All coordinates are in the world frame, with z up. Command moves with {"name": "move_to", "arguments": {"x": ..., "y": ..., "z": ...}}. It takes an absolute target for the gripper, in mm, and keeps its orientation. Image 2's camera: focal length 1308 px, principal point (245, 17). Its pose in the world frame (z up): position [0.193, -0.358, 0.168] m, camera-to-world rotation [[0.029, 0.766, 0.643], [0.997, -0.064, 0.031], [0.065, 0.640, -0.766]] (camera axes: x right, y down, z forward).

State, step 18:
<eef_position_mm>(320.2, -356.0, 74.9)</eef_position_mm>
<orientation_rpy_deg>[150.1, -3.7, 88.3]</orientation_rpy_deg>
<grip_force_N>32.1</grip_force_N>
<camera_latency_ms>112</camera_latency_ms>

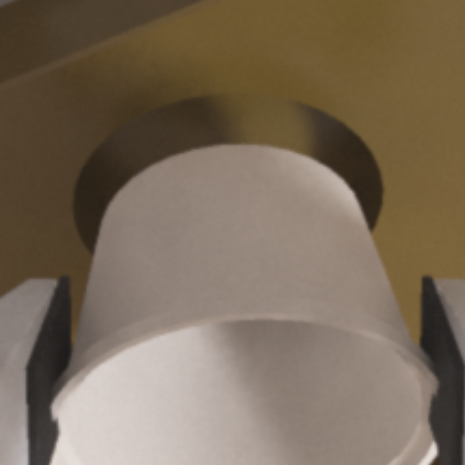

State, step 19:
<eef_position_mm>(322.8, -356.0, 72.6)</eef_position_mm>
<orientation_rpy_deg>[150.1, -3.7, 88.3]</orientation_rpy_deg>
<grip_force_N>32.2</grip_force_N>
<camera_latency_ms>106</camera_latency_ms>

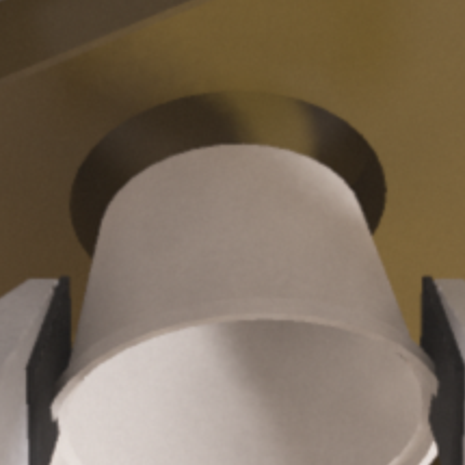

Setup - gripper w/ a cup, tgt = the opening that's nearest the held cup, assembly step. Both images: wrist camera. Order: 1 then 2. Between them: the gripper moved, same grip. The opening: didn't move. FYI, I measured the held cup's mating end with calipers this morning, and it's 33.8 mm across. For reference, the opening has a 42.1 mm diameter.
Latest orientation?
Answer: [150.1, -3.7, 88.3]
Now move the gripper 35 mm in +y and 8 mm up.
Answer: {"name": "move_to", "arguments": {"x": 322.8, "y": -321.0, "z": 80.6}}
